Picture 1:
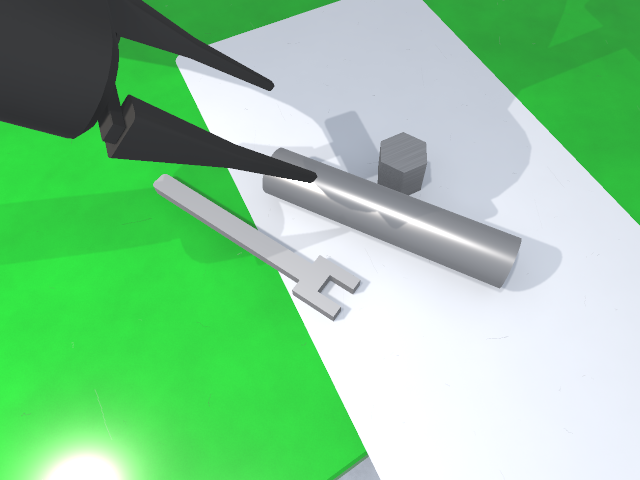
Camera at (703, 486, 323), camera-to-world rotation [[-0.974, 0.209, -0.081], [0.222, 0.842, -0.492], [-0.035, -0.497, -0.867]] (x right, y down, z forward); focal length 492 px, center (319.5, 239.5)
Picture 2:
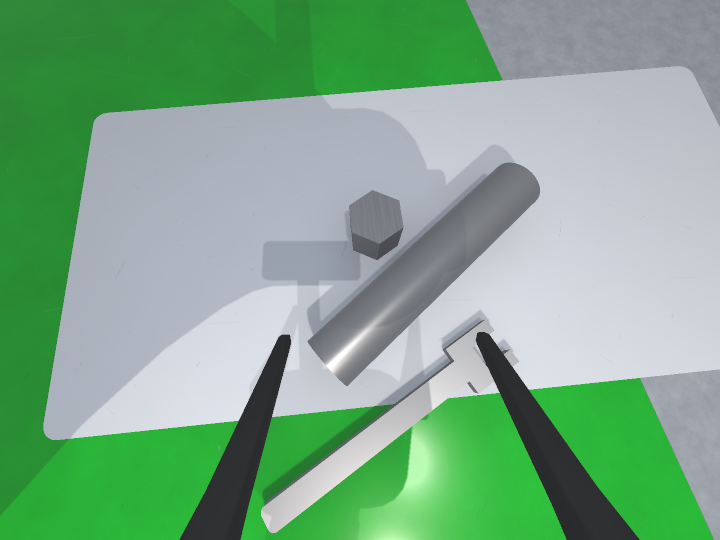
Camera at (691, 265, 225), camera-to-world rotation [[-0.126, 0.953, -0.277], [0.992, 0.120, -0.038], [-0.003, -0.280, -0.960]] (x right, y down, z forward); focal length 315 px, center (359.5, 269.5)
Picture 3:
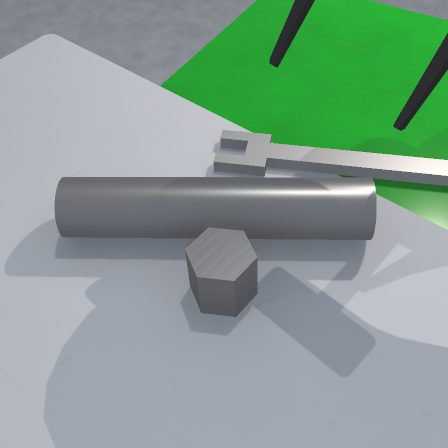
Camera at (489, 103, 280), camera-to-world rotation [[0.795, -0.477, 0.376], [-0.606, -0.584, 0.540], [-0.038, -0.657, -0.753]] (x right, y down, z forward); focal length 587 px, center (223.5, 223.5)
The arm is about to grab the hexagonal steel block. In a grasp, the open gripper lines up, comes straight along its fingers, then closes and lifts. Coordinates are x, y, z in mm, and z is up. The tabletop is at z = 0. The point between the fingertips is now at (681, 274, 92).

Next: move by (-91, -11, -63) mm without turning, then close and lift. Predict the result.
It's held firmly, and lifts cleanly.

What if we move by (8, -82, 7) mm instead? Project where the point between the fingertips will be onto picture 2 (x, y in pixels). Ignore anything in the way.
(176, 329)

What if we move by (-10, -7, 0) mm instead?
(368, 312)

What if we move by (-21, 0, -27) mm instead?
(384, 300)

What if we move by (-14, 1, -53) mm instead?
(382, 320)

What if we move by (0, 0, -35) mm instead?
(378, 342)

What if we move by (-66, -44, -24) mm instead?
(313, 210)

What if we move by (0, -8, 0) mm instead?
(363, 335)
